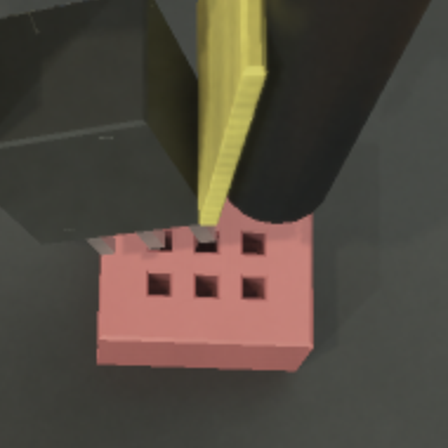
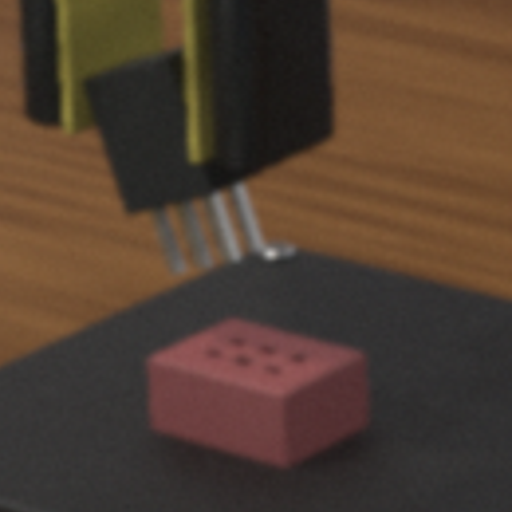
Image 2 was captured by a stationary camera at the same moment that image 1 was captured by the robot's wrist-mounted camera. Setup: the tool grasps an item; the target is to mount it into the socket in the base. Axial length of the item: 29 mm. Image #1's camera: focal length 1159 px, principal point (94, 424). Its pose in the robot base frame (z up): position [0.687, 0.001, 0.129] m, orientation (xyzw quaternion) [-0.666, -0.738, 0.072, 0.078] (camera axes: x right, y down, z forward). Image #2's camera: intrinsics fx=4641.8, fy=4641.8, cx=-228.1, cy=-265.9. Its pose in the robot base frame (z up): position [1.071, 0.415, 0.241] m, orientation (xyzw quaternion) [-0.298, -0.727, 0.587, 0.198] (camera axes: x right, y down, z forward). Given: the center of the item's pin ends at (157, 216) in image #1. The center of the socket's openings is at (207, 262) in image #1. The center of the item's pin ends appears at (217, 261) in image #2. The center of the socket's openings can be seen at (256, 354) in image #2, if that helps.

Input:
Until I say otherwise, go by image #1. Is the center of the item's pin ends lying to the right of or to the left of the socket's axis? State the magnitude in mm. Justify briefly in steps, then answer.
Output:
Tip at (157, 216), socket at (207, 262)
Gap along the axis ≈ 11.8 mm
Pushed straight in, it lands at (149, 259)
Its miss has a component of 57.2 px left
Scale that way ≈ 9.25 px/mm
Offset = 57.2 / 9.25 = 6.2 mm
Final answer: 6.2 mm left
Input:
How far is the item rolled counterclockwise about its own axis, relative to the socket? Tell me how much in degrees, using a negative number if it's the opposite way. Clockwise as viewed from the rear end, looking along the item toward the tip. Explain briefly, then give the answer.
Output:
Across its tip, its midline runs from (101, 224) to (215, 209)
Matched to the socket, that would run from (101, 223) to (215, 210)
So it's rolled about 1° counterclockwise
Final answer: 1
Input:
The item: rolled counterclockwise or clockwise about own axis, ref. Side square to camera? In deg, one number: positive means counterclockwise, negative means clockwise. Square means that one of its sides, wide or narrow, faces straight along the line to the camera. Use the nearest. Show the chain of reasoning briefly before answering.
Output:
Across its tip, its midline runs from (101, 224) to (215, 209)
Square to the camera, that would run from (111, 254) to (204, 178)
So it's rolled about 35° clockwise
Final answer: -35
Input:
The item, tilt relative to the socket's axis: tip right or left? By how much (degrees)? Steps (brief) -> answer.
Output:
Tip at (157, 216)
20 mm back along its center line: (85, 124)
If it were straight, that would be at (175, 122)
The difference has a component of 87.4 px left
At about 12.19 px/mm, that's 87.4 / 12.19 = 7.2 mm
Its rear end leans asin(7.2 / 20) = 21° that way, so its tip points right
Final answer: 21 degrees right
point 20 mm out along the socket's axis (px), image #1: (232, 187)
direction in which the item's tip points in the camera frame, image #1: [0.35, 0.22, 0.91]
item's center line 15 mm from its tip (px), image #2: (182, 155)
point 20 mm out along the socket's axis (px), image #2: (251, 213)
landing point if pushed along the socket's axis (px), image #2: (221, 344)
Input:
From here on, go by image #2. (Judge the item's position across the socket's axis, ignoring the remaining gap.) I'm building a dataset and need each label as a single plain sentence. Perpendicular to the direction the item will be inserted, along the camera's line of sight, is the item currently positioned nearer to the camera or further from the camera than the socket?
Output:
It is positioned further from the camera.
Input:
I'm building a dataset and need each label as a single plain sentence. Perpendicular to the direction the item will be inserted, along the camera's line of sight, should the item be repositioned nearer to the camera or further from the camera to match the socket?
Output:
It should be repositioned nearer to the camera.
